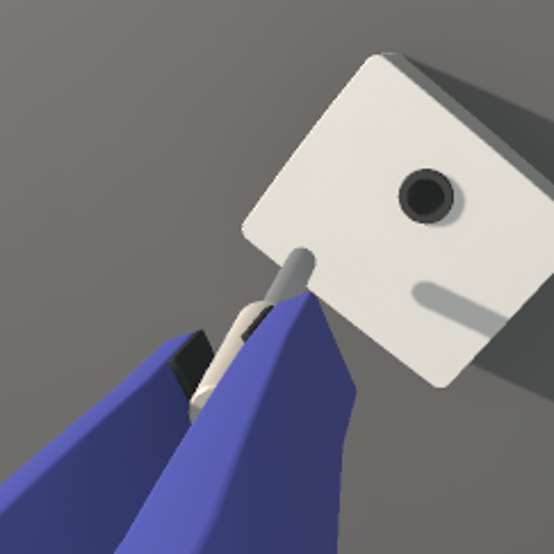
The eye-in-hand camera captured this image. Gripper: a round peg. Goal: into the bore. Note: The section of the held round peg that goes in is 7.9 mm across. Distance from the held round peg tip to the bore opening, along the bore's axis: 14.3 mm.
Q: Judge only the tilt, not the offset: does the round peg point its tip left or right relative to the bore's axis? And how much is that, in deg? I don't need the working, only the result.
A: left, 5 deg

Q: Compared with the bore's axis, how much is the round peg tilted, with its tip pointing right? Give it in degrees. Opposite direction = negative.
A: -5

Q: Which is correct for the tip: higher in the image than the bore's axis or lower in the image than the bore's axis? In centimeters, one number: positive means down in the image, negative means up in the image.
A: 1.26

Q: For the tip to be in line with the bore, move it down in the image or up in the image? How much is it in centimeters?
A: up, 1.26 cm

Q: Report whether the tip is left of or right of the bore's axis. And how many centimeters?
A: left, 3.24 cm

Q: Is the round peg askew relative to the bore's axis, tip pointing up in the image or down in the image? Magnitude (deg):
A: up, 4 deg
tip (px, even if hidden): [302, 260]
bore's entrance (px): [425, 197]
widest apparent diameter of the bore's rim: 38 px
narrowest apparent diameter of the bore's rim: 37 px
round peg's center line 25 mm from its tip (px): [283, 297]
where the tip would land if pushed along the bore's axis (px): [315, 245]
